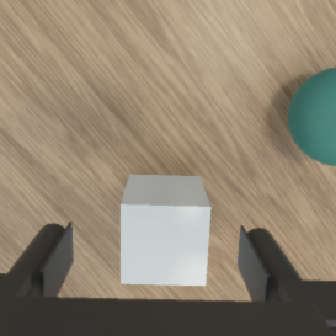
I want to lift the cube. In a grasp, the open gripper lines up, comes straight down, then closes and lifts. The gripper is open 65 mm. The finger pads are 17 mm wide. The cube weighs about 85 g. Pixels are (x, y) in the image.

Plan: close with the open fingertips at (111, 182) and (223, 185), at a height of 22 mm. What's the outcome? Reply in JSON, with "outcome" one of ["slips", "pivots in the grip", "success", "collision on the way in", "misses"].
{"outcome": "success"}
